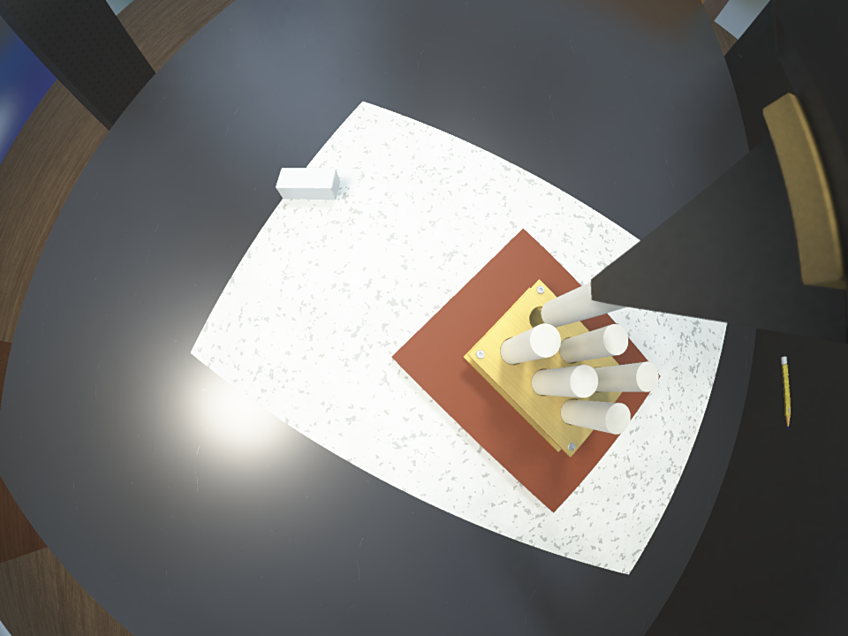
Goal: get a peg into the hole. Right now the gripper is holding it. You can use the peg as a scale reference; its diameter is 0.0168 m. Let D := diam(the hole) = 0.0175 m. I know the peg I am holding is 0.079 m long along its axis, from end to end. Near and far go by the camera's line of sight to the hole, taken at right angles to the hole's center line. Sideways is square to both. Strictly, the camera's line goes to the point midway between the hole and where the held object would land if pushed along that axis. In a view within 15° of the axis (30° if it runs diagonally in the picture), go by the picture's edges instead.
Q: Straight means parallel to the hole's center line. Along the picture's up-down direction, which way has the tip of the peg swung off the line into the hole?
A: Upward
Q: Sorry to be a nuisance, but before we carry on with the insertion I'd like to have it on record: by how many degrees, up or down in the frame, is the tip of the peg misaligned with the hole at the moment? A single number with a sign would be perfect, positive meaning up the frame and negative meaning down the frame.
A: +3°
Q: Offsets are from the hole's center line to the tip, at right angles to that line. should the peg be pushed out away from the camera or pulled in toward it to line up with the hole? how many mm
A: pushed out away from the camera, 1.2 mm
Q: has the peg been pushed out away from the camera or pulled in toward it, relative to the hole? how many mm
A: pulled in toward the camera, 1.2 mm
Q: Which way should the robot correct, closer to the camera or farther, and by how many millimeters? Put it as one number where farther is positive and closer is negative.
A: +1.2 mm
